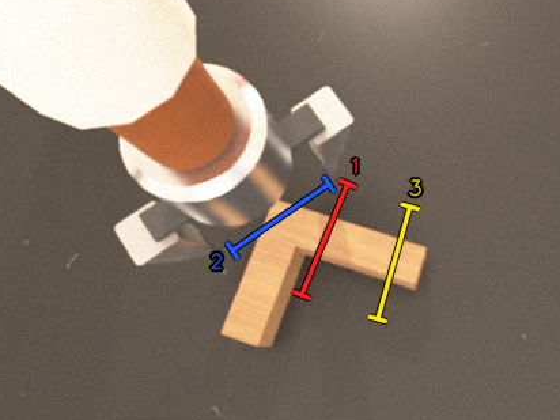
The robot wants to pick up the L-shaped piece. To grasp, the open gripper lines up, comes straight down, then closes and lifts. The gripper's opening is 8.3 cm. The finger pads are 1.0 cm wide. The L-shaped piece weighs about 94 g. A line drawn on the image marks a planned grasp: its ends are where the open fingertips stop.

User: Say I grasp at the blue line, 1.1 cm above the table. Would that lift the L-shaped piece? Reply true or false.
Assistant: false
